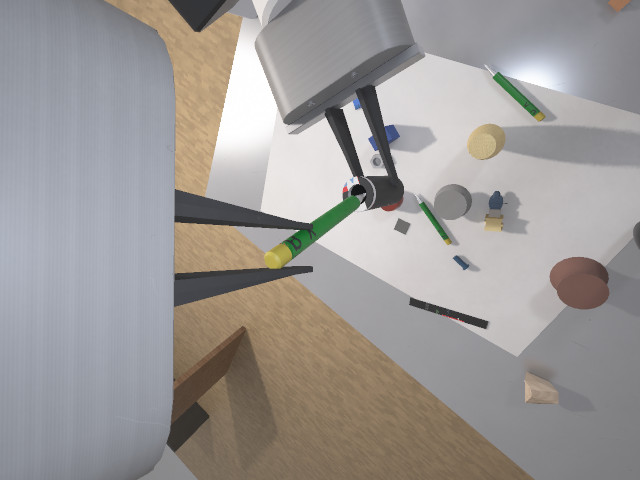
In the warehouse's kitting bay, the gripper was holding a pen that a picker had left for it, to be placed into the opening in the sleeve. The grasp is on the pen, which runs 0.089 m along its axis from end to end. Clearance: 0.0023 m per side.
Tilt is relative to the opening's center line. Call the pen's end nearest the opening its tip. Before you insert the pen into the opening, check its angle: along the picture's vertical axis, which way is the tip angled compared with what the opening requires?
Up
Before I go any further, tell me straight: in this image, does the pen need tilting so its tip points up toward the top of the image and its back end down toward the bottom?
No
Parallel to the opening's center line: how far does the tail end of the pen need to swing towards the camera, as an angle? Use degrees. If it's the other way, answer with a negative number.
-1
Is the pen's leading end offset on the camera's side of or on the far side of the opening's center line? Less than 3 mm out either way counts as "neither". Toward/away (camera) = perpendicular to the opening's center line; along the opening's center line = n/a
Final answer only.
camera's side
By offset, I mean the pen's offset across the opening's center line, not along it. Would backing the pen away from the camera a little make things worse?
No
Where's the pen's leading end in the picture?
(365, 193)
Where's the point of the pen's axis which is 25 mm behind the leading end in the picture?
(346, 207)
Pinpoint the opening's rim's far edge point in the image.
(348, 195)
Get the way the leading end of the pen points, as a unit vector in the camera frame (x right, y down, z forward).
[0.51, -0.41, 0.76]
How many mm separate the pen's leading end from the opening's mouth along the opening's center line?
2.4 mm
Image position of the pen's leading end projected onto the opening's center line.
(355, 194)
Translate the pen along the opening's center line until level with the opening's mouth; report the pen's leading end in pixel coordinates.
(367, 193)
